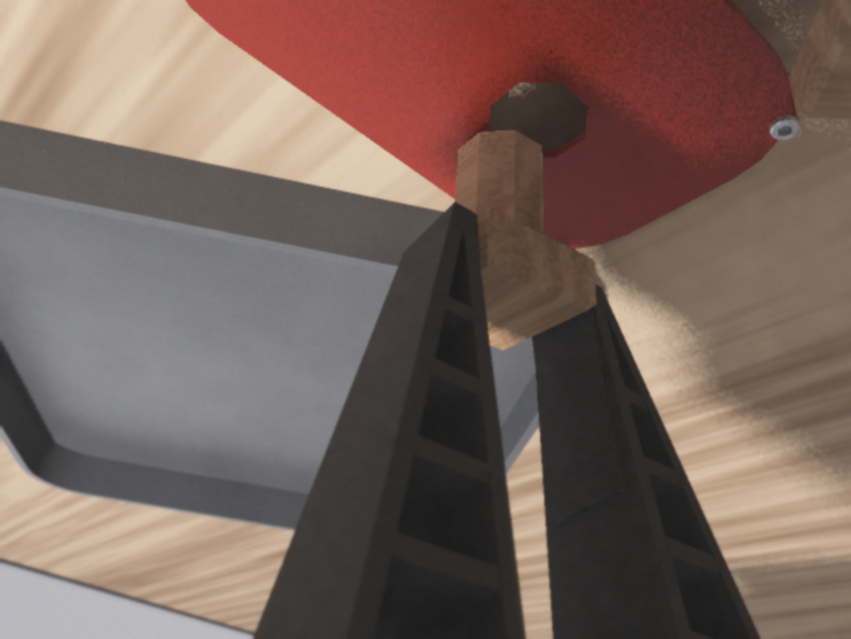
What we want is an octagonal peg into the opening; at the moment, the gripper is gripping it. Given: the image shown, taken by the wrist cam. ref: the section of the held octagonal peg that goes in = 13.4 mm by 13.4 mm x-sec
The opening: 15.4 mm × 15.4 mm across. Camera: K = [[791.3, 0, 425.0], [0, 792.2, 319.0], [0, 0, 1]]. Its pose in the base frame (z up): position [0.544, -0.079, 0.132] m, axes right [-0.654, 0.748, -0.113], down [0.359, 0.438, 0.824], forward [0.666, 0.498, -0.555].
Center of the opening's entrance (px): [538, 122]
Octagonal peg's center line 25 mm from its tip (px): [497, 287]
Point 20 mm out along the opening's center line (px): [533, 216]
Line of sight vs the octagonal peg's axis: 51 deg
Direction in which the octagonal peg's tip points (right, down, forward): [0.07, -0.89, 0.46]
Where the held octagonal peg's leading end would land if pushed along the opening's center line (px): [502, 141]
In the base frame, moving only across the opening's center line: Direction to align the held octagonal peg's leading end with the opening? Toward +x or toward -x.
-x
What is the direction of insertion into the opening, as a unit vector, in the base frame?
[0.00, 0.00, -1.00]
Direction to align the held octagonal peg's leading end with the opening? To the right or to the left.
Right
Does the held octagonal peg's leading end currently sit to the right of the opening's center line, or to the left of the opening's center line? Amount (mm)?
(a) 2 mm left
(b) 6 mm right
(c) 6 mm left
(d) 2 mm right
c
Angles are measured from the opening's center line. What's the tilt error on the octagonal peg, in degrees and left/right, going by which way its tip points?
2° left
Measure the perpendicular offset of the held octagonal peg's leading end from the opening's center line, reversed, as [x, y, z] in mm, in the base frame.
[-7.1, 1.0, 0.0]
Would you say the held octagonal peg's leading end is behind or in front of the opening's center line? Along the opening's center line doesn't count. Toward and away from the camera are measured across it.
Behind
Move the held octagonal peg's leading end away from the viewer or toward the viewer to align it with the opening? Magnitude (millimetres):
Toward, 4 mm
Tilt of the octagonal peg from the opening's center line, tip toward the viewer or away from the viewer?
Toward
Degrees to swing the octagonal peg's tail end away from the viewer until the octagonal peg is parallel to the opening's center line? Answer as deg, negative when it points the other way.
-7
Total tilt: 7 deg
